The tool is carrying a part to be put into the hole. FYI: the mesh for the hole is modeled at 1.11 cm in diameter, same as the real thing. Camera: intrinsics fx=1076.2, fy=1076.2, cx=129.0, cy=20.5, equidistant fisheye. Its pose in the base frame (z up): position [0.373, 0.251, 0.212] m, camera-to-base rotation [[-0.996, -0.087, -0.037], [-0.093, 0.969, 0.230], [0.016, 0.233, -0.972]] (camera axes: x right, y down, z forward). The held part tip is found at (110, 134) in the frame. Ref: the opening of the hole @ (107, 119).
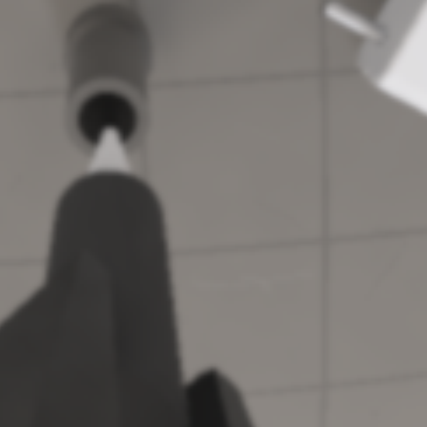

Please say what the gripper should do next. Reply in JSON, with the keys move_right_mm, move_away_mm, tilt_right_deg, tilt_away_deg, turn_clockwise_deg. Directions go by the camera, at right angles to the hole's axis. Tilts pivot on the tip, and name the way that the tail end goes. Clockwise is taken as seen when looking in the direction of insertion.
{"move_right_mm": -0.6, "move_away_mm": 0.7, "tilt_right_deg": 0, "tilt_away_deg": 3, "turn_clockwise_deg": 0}
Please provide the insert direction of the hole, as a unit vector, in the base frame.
[0.00, 0.00, -1.00]
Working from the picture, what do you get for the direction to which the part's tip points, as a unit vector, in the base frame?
[-0.01, 0.04, -1.00]
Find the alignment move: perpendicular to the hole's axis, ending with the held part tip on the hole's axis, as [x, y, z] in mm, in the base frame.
[0.5, 0.7, 0.0]
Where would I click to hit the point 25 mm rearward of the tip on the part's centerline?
(109, 182)
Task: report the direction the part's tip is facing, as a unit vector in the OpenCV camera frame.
[-0.01, -0.19, 0.98]
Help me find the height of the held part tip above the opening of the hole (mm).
9.8
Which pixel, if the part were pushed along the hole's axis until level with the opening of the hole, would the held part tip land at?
(110, 116)
